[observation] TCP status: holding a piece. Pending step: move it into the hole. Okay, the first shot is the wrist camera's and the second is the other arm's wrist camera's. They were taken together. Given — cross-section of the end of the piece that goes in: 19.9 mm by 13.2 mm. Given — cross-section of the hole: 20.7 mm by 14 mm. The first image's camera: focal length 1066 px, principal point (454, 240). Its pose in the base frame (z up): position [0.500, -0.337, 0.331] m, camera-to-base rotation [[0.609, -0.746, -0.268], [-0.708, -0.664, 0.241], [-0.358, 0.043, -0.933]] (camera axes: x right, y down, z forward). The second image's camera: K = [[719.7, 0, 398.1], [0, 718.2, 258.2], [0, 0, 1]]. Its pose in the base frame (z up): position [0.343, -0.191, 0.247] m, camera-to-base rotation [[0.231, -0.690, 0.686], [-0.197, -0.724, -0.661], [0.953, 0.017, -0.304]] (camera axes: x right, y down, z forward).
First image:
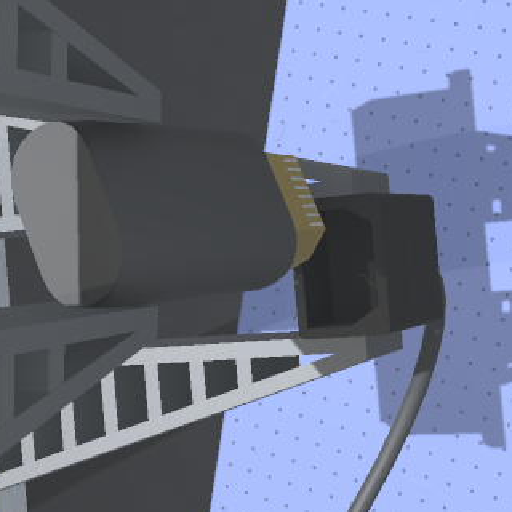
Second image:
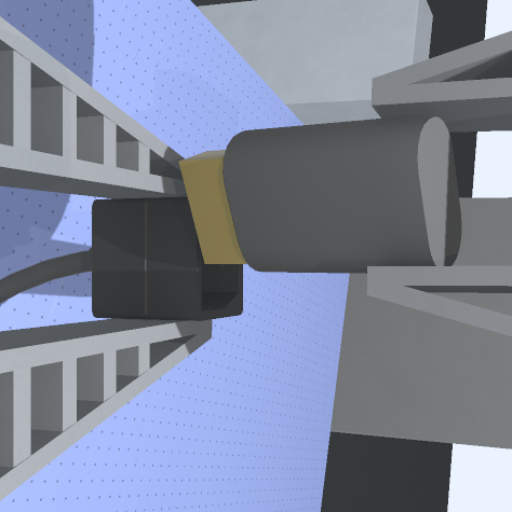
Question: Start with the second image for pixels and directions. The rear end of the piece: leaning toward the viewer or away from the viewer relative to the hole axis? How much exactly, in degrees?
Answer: Toward, 7°
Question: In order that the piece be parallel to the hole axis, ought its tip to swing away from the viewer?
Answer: No
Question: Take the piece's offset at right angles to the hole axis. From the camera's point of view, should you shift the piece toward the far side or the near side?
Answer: The far side
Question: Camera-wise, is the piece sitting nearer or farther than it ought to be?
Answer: nearer
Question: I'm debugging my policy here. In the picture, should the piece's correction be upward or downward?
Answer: Downward
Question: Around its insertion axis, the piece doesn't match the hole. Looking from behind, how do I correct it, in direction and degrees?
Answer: Clockwise by 21°
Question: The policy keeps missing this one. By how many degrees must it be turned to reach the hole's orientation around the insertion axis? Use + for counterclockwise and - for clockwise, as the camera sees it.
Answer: -21°
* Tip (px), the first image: (283, 209)
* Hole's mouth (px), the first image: (338, 266)
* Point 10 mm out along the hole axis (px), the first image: (310, 269)
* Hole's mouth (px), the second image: (221, 258)
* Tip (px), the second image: (213, 203)
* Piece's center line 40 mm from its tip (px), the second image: (401, 196)
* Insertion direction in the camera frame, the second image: [-0.95, 0.00, 0.30]
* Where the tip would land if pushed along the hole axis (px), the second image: (198, 203)
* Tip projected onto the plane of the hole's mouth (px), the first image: (292, 209)
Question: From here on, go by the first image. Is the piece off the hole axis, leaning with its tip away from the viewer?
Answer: No
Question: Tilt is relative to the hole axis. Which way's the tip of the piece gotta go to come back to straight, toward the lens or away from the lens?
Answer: Away
